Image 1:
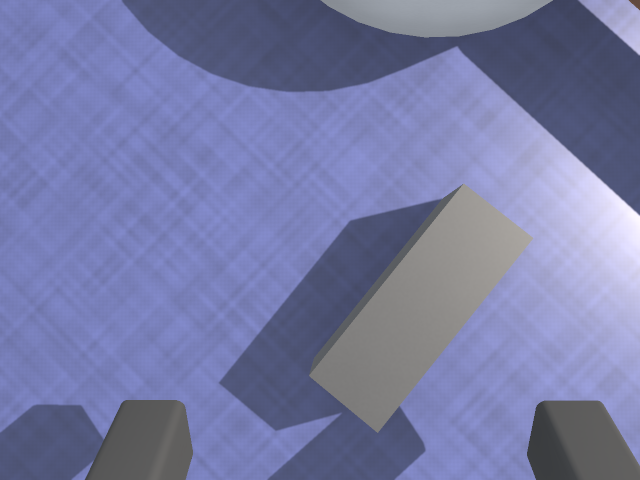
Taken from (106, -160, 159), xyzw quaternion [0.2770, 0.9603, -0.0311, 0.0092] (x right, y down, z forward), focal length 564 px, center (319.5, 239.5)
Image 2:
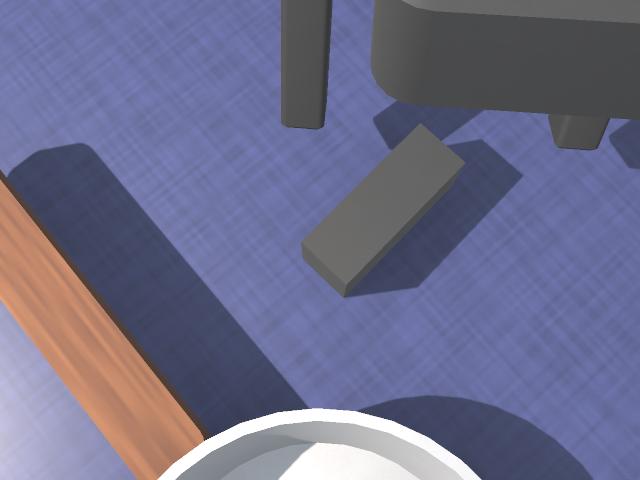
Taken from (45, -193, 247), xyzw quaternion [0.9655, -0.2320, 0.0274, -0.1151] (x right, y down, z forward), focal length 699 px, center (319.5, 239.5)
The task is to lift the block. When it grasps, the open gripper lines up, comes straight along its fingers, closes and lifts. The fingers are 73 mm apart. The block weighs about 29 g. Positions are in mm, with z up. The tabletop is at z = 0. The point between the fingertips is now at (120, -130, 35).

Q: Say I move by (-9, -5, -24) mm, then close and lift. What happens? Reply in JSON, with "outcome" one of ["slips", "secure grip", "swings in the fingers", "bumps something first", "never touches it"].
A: {"outcome": "secure grip"}

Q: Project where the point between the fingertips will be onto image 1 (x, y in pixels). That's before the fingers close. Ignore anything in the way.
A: (374, 363)

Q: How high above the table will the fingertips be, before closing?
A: 10 mm

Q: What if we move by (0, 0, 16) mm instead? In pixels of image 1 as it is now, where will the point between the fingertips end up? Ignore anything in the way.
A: (361, 447)
